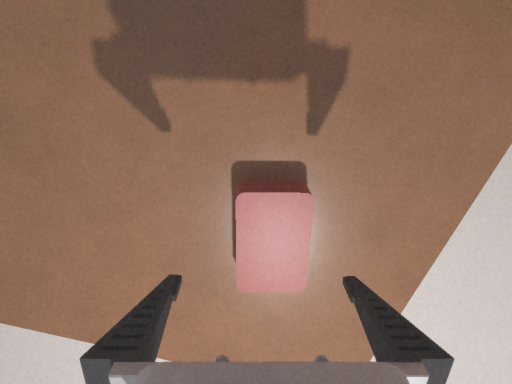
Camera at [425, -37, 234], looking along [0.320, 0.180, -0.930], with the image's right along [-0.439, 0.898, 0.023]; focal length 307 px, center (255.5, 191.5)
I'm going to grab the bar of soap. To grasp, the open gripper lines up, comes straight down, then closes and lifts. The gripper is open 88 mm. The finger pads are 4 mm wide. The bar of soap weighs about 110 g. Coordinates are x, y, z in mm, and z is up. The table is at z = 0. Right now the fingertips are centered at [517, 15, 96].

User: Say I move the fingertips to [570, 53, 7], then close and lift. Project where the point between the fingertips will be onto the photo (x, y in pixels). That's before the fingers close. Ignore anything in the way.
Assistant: [269, 276]

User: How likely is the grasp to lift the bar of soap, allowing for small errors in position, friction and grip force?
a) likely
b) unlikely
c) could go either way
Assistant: c

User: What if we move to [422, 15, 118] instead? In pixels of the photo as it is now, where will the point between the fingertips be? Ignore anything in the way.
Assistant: [376, 130]

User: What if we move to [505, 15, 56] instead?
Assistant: [267, 227]
